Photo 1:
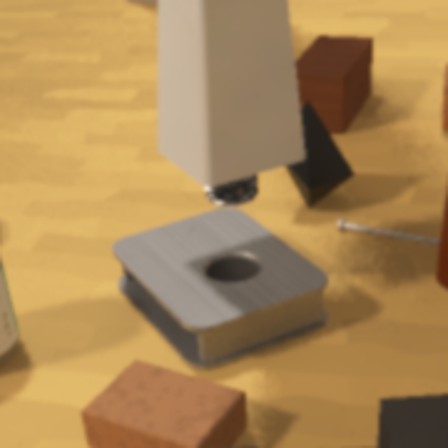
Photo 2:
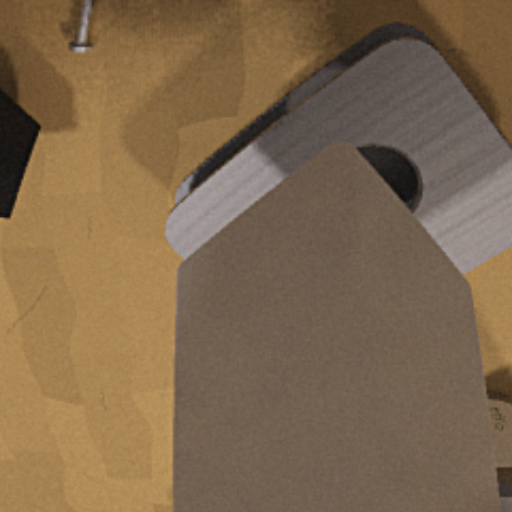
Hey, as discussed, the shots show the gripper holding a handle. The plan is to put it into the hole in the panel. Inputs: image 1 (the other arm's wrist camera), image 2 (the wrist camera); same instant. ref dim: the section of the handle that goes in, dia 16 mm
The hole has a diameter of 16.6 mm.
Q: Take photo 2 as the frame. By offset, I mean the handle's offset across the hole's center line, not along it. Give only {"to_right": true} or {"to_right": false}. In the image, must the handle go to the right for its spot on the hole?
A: {"to_right": true}
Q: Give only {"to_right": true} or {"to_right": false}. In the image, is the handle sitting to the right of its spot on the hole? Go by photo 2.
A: {"to_right": false}
